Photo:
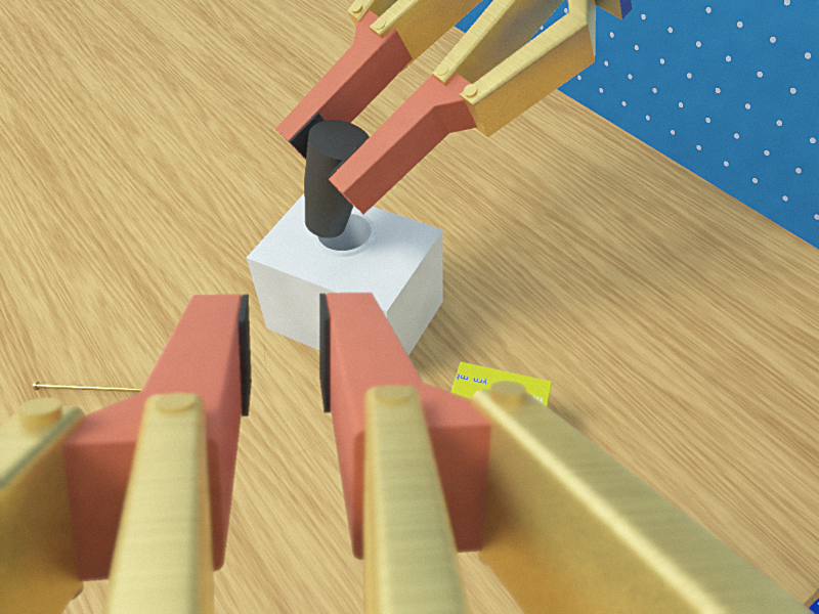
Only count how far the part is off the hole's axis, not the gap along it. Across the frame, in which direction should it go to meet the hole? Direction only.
right

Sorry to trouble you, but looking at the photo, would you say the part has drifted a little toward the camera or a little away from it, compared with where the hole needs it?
toward

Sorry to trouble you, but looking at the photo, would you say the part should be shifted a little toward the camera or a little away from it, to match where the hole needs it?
away

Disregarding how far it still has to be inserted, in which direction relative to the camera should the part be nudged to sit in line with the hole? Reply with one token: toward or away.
away

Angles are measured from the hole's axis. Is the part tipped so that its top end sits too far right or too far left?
right

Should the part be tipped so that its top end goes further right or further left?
left
